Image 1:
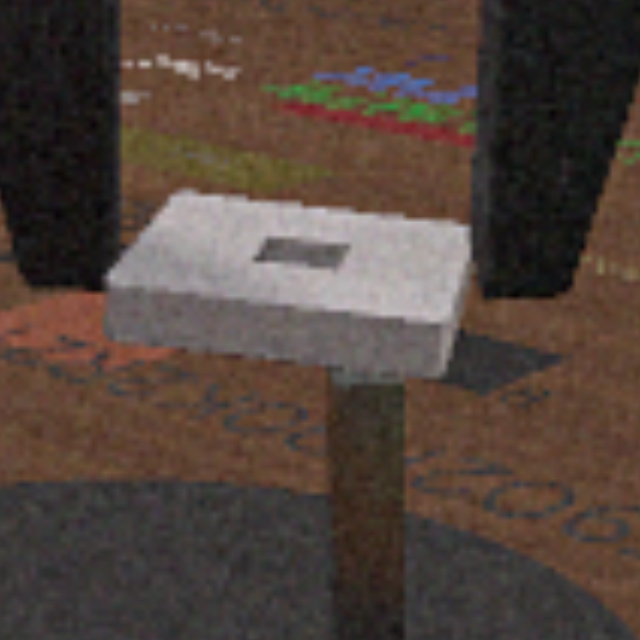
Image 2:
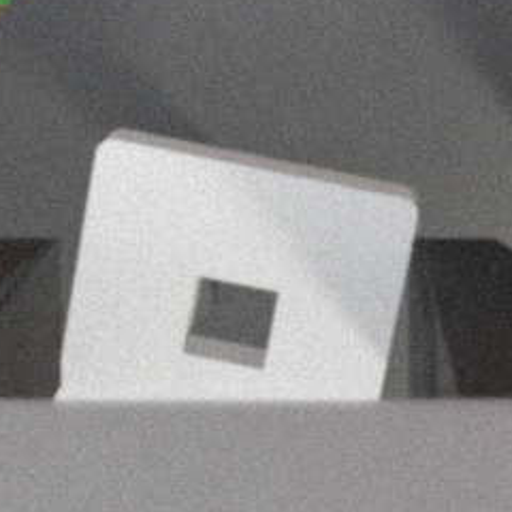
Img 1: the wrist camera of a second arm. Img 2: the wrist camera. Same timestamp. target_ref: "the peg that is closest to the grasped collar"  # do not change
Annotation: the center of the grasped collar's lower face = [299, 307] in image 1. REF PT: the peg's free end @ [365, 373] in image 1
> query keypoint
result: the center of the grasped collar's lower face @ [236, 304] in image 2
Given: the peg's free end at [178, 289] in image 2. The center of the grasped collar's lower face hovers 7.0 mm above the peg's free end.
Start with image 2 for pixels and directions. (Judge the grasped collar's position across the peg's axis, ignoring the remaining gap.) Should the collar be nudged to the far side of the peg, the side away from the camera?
Yes
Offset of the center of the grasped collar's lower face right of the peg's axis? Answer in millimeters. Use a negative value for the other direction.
+6.0
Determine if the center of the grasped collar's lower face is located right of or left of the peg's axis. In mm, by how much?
6.0 mm right
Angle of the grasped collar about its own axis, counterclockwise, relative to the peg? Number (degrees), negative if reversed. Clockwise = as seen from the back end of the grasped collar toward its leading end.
-15
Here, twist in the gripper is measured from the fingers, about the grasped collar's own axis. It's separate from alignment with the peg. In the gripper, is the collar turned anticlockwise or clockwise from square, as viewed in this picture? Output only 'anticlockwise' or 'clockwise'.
clockwise
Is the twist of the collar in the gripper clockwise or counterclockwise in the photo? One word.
clockwise
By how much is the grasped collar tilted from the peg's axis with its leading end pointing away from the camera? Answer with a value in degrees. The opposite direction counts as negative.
+2
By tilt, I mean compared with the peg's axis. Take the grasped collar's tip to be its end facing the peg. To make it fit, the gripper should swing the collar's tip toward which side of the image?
Left
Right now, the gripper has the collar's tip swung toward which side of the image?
Right
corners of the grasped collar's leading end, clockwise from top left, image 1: [174, 243], [472, 277], [442, 381], [99, 341]
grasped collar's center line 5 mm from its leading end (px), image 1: [302, 256]
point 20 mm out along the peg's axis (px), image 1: [364, 167]
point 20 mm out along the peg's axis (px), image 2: [161, 367]
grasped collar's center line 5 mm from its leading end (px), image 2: [230, 321]
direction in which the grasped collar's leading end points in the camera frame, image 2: [0.04, -0.18, 0.98]
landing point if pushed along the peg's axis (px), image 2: [239, 280]
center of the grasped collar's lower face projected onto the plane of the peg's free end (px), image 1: [300, 378]
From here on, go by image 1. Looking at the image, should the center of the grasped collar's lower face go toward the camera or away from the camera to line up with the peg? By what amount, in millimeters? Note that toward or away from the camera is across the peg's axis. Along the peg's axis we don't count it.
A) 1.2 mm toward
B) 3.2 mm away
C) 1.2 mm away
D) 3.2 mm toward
C
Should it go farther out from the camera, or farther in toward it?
Farther out from the camera, 1.2 mm.
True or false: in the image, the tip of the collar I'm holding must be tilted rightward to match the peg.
True
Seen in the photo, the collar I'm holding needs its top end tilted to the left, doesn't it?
Yes
